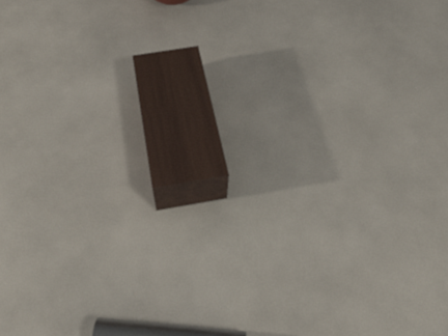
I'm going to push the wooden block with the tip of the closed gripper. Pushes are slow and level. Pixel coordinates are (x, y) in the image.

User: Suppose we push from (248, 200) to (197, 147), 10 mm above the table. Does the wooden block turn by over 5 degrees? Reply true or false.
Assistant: true
